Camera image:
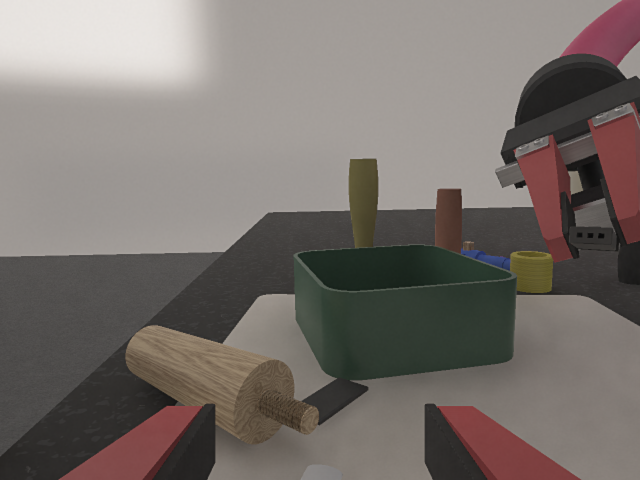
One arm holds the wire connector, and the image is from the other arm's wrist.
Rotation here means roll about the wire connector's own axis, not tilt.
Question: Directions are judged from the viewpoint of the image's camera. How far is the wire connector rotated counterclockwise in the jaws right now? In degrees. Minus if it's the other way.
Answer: -20

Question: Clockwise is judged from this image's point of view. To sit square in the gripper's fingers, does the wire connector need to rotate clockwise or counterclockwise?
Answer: counterclockwise
